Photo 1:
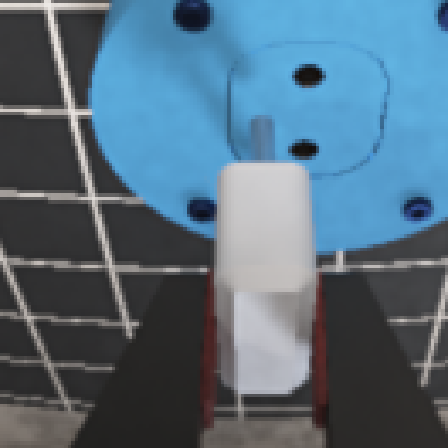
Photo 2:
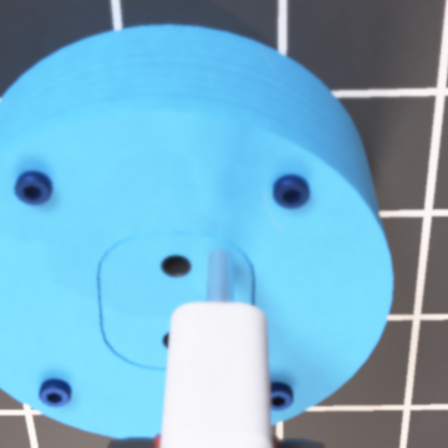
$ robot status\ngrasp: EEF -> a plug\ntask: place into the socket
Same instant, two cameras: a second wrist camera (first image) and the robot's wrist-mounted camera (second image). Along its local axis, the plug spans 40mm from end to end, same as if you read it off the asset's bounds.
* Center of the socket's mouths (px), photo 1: (306, 114)
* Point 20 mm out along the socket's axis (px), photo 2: (171, 405)
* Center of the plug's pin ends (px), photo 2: (220, 296)
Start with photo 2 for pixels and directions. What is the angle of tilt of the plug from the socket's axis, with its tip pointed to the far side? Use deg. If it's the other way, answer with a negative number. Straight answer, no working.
-1
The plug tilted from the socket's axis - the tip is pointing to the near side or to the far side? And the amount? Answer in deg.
Near side, 1°
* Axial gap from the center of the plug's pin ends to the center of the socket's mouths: 4.4 mm
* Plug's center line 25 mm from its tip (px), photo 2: (217, 432)
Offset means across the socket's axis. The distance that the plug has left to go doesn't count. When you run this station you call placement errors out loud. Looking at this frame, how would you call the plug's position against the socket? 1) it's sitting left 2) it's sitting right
2
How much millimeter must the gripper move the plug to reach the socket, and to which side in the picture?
7.8 mm to the left
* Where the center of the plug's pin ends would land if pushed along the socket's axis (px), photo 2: (220, 276)
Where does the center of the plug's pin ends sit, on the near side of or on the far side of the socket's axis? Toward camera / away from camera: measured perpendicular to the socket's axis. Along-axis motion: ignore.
Near side
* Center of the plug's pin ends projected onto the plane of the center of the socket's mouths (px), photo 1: (261, 141)
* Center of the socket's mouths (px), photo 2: (176, 304)
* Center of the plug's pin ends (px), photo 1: (261, 158)
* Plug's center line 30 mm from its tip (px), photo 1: (264, 294)
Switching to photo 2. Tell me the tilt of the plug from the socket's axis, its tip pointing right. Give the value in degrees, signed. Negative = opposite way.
1
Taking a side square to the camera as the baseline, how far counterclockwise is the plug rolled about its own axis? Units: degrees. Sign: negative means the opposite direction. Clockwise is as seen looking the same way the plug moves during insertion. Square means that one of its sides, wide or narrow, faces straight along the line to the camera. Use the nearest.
0
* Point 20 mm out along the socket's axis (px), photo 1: (310, 200)
